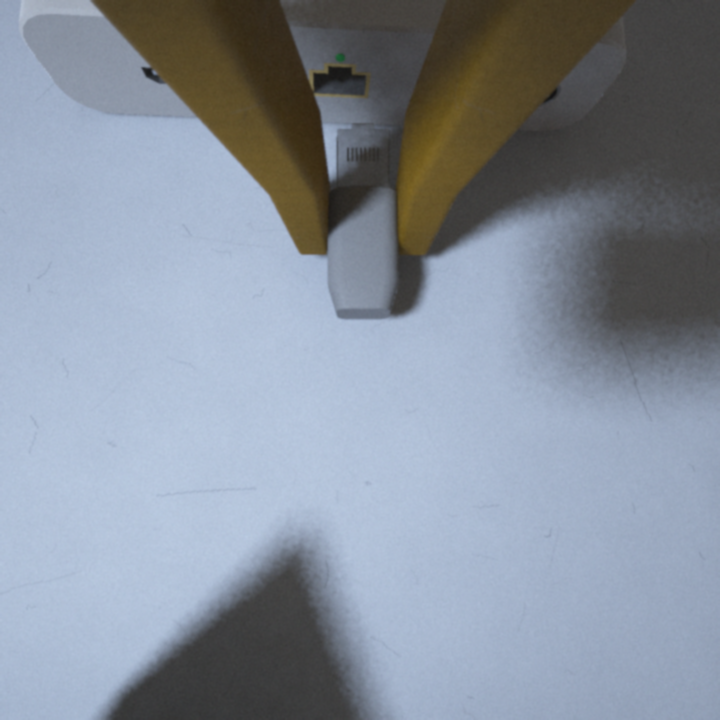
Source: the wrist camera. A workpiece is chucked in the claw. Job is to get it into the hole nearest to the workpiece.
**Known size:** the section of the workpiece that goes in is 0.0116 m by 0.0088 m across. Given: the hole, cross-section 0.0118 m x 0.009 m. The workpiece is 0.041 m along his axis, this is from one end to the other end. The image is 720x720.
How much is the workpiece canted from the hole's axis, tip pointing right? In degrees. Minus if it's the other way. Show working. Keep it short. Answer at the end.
Tip at (363, 137)
30 mm back along its center line: (363, 263)
If it were straight, that would be at (363, 263)
The difference has a component of 0.0 px right
At about 4.59 px/mm, that's 0.0 / 4.59 = 0.0 mm
Its back end leans asin(0.0 / 30) = 0° that way
Final answer: 0
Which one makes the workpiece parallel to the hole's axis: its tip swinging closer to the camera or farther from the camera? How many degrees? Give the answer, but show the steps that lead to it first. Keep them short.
Tip at (363, 137)
30 mm back along its center line: (363, 263)
If it were straight, that would be at (363, 263)
The difference has a component of 0.0 px farther from the camera
At about 1.61 px/mm, that's 0.0 / 1.61 = 0.0 mm
Its back end leans asin(0.0 / 30) = 0° that way
Final answer: 0°
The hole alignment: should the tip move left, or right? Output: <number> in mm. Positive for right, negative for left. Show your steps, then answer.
Tip at (363, 137), hole at (339, 84)
Gap along the axis ≈ 11.1 mm
Pushed straight in, it lands at (363, 93)
Its miss has a component of 23.6 px right
Scale that way ≈ 4.38 px/mm
Offset = 23.6 / 4.38 = 5.4 mm
Final answer: -5.4
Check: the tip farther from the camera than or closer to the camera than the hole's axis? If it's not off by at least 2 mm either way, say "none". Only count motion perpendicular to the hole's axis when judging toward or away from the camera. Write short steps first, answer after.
Tip at (363, 137), hole at (339, 84)
Gap along the axis ≈ 11.1 mm
Pushed straight in, it lands at (363, 93)
Its miss has a component of 8.3 px farther from the camera
Scale that way ≈ 2.98 px/mm
Offset = 8.3 / 2.98 = 2.8 mm
Final answer: Farther
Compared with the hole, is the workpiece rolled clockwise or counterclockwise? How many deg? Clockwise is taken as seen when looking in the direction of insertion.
4° counterclockwise
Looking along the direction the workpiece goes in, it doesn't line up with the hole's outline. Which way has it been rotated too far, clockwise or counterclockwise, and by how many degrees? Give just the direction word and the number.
counterclockwise 4
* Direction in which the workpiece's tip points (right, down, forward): [0.00, -0.99, 0.17]
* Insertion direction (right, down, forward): [0.00, -0.99, 0.17]
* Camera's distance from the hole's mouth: 13.3 cm
